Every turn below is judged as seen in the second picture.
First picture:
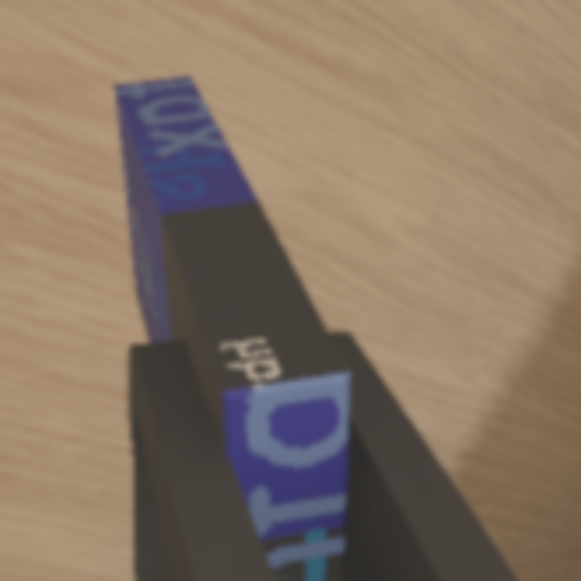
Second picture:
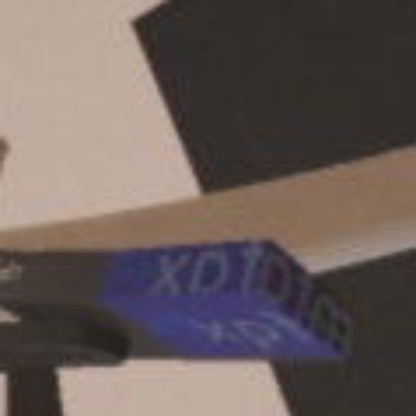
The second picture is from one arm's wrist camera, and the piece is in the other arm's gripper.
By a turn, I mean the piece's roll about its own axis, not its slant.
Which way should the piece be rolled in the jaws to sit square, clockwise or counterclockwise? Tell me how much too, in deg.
5° counterclockwise
